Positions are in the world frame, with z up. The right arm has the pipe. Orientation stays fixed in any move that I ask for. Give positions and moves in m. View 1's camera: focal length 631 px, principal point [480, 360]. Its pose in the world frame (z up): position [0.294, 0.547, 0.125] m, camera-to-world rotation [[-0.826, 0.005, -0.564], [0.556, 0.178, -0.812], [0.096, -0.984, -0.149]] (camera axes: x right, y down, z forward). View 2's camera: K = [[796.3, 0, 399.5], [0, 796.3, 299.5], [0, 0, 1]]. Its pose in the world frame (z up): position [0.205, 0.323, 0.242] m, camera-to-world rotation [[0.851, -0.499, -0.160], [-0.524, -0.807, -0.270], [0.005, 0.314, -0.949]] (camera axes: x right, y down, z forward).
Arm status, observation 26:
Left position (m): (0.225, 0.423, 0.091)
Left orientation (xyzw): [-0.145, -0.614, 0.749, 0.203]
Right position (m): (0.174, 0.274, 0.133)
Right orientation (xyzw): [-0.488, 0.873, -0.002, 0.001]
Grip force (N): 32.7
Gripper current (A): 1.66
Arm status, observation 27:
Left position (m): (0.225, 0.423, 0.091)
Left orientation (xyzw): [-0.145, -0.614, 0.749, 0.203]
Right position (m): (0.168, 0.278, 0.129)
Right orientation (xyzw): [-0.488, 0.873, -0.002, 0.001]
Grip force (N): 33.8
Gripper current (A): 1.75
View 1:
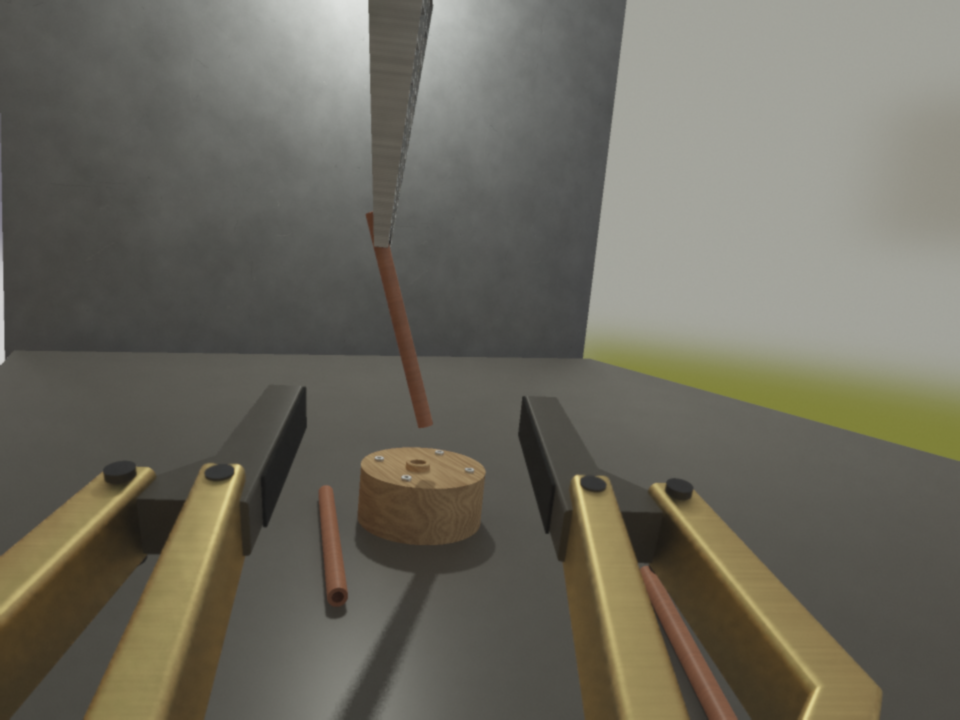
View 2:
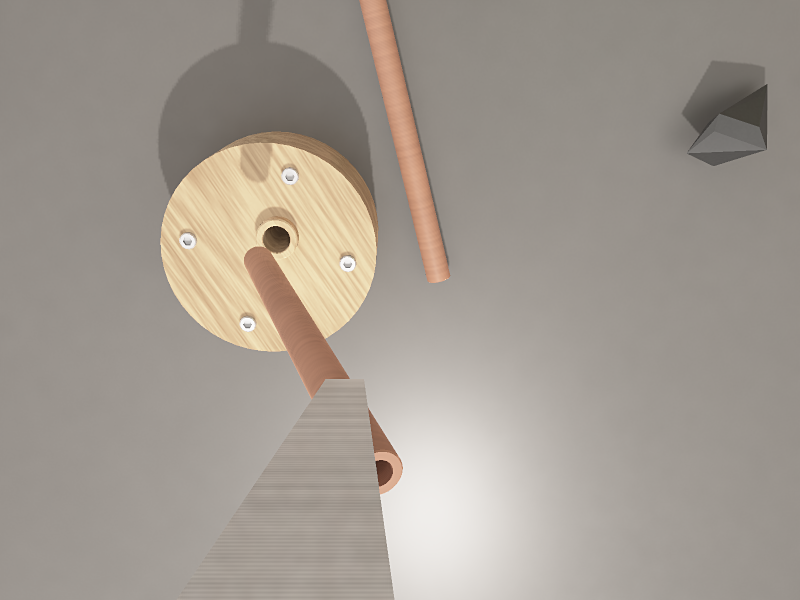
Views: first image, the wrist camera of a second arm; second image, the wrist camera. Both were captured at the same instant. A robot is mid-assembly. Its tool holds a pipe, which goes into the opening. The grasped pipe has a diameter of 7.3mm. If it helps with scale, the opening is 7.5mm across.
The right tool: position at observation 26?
(0.174, 0.274, 0.133)
